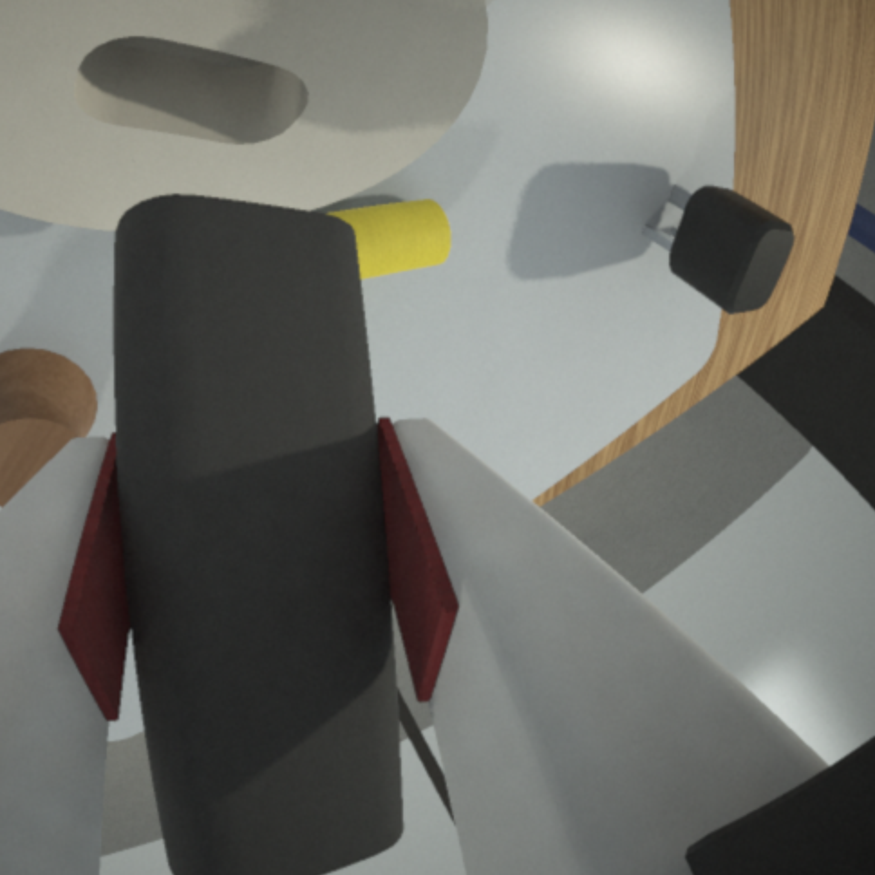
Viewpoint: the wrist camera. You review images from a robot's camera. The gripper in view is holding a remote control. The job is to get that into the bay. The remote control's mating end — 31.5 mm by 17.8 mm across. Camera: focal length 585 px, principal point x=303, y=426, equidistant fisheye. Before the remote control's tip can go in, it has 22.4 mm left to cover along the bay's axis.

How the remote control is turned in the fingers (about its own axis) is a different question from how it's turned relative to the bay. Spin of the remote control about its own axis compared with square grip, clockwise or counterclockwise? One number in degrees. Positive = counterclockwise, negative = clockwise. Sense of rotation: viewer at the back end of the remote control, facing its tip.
-23.0
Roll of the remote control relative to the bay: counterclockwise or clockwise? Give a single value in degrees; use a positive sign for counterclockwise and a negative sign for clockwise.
1.7
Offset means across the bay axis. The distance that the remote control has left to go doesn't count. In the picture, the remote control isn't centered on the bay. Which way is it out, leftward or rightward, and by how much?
Rightward, 6.1 mm
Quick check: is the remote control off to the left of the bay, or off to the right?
It's off to the right.
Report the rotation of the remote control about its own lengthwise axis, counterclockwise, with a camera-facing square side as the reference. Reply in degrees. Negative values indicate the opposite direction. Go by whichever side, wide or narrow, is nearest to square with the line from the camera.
-21.7
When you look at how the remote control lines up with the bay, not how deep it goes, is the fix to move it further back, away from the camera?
No
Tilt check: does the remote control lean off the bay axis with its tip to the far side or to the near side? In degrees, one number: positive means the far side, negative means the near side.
-0.3
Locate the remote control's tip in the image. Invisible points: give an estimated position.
x=236, y=233
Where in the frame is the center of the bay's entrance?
x=192, y=95
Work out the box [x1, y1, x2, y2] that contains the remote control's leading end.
[118, 193, 348, 264]
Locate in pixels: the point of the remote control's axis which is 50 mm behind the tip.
x=264, y=629
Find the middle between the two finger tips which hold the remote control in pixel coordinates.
x=253, y=476
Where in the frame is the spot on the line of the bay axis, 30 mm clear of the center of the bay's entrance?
x=189, y=283
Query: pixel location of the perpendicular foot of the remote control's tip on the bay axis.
x=189, y=228
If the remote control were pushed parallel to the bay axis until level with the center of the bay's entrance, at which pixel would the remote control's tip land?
x=233, y=101
